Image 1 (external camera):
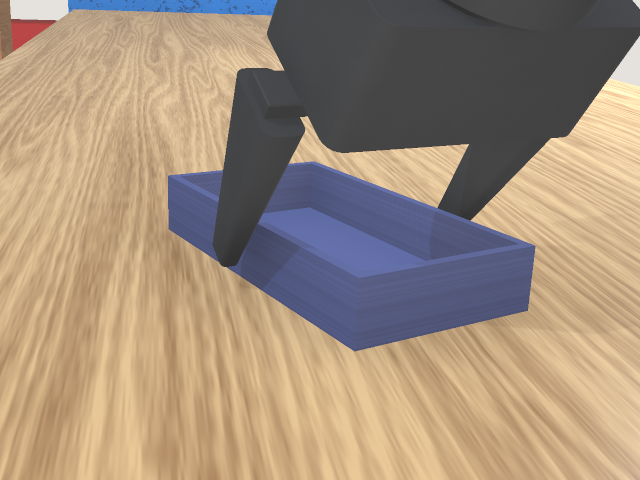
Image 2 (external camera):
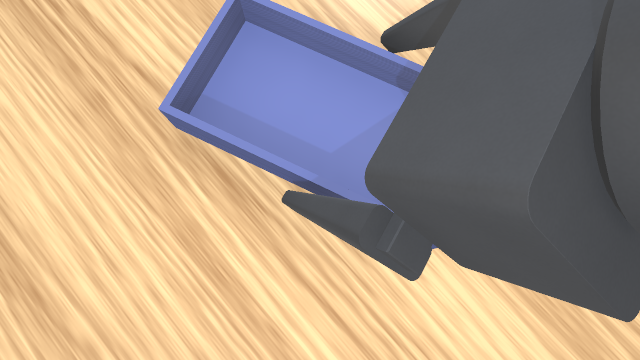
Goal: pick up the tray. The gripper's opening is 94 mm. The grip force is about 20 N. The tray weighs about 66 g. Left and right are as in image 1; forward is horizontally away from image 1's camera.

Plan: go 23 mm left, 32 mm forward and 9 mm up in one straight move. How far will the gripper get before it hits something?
All the way
